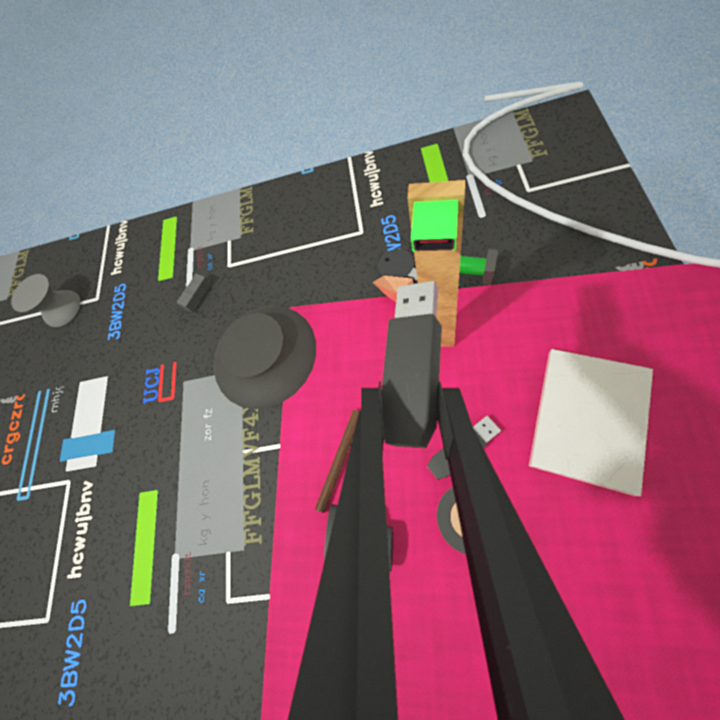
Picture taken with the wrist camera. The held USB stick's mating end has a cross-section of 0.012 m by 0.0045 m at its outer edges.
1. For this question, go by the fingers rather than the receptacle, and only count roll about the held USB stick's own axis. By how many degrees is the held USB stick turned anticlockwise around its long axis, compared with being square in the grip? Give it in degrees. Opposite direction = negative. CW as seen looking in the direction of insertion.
28.6

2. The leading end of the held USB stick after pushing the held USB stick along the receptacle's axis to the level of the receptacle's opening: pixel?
(422, 228)

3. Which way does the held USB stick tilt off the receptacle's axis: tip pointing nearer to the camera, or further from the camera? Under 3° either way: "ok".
ok

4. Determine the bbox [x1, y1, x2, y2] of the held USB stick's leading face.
[397, 280, 438, 293]

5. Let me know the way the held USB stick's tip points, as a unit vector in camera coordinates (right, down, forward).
[0.12, -0.94, 0.32]

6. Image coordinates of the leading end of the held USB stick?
(417, 286)

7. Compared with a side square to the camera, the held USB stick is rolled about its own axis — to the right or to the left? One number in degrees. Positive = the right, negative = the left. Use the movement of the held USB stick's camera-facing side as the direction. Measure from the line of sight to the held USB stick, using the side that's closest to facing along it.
-22.5

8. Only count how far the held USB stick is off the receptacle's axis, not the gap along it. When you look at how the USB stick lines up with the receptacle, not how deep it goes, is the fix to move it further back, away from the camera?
Yes

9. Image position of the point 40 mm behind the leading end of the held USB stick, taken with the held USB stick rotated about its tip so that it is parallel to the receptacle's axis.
(408, 412)

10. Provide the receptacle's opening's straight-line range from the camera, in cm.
14.0 cm

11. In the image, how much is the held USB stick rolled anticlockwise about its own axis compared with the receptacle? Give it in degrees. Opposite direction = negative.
16.6

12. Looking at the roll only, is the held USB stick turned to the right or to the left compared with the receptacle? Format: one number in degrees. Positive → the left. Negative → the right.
16.6

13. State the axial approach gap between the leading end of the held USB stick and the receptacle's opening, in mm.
22 mm

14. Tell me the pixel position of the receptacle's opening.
(433, 244)

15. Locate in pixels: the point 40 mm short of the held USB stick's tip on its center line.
(408, 412)
